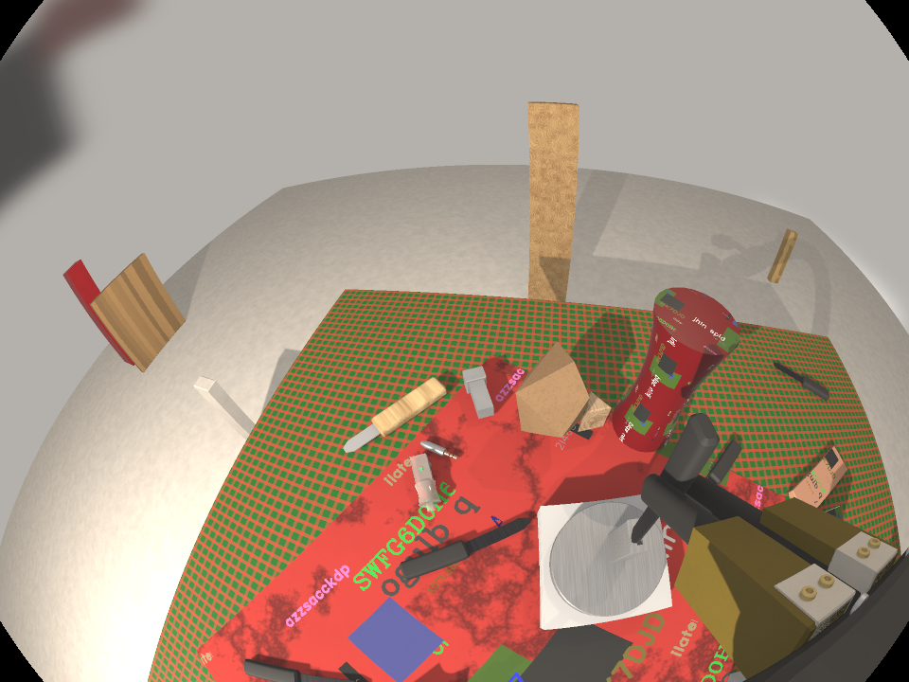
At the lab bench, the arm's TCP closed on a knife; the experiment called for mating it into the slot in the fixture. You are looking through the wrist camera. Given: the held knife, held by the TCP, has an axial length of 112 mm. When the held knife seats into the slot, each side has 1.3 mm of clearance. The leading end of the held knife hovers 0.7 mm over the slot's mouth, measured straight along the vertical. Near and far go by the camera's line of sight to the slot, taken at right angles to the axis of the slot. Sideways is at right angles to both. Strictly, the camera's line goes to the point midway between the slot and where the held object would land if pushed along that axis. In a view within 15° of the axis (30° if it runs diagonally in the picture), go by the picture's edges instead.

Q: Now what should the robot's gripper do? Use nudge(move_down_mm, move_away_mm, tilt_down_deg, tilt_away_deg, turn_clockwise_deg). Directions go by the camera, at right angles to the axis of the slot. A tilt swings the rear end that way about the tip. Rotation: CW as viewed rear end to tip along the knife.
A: nudge(-0.4, 5.9, 10, -1, -1)
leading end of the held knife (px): [632, 539]
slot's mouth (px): [638, 535]
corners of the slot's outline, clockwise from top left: [634, 526], [640, 525], [643, 544], [637, 545]
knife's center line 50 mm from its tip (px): [658, 504]
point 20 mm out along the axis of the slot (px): [651, 527]
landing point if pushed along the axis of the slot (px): [631, 540]
